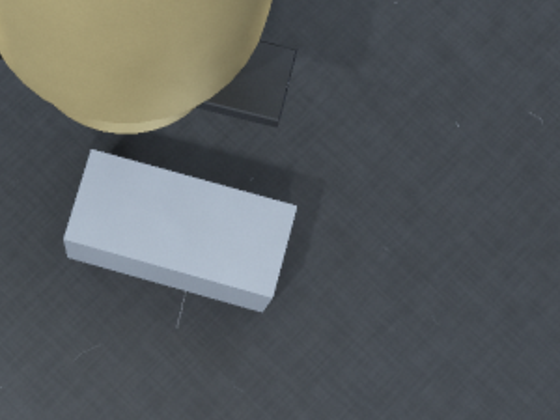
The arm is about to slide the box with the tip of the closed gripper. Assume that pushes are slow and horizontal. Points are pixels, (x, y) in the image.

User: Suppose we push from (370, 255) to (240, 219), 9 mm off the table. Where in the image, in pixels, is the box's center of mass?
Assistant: (178, 232)

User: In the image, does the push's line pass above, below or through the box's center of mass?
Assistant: Above it

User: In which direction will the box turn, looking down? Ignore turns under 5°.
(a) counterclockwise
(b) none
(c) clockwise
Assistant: a
